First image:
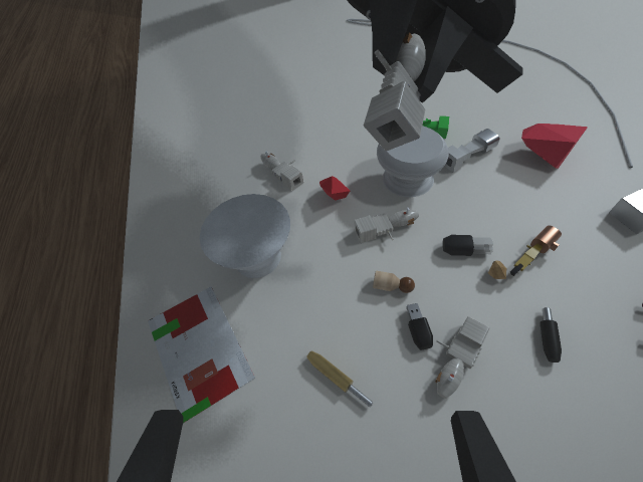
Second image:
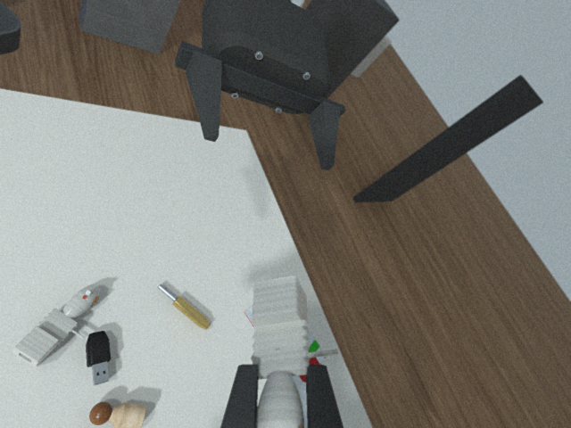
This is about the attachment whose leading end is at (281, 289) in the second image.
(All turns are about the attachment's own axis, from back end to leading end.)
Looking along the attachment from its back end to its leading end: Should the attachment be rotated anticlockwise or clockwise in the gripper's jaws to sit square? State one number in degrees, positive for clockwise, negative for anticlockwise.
18
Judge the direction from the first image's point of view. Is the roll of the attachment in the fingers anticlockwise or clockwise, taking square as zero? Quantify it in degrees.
18 degrees clockwise
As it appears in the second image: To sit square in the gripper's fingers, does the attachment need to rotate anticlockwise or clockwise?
clockwise
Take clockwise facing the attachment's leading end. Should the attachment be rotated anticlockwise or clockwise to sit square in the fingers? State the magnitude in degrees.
18 degrees anticlockwise
